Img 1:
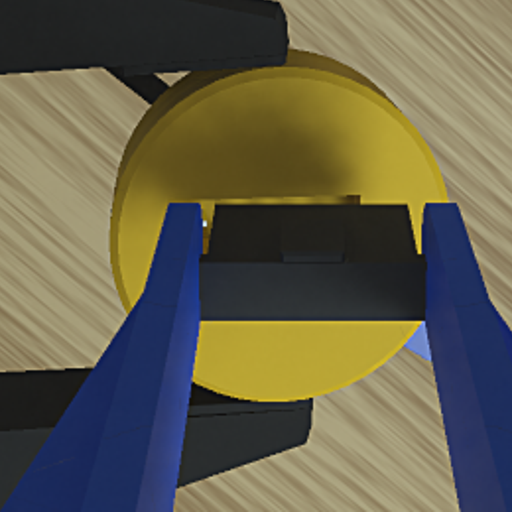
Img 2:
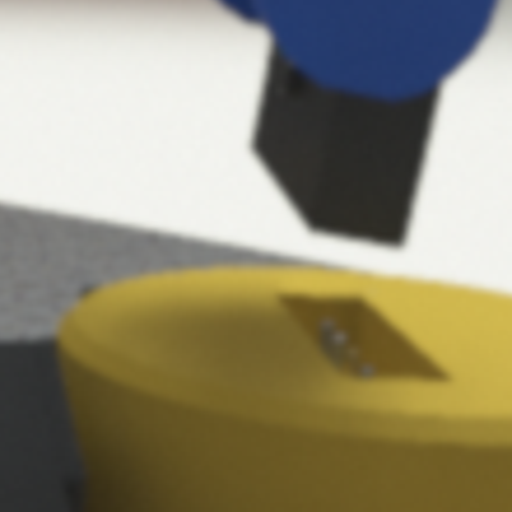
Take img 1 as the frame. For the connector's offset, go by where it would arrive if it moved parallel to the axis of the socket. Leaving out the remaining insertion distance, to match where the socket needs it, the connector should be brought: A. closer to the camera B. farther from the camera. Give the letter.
B
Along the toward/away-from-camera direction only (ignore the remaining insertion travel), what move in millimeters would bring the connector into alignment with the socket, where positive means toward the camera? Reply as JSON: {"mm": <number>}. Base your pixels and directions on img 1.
{"mm": -0.8}
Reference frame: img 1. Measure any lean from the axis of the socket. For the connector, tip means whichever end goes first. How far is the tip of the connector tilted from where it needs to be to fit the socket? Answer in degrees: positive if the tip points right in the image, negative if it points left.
+9°
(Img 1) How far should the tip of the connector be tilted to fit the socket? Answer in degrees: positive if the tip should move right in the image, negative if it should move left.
-9°
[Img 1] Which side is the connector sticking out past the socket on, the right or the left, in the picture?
right
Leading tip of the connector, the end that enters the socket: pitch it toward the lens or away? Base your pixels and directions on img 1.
Away
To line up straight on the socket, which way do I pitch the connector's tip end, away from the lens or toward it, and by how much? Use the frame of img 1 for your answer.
Away from the lens, 5°
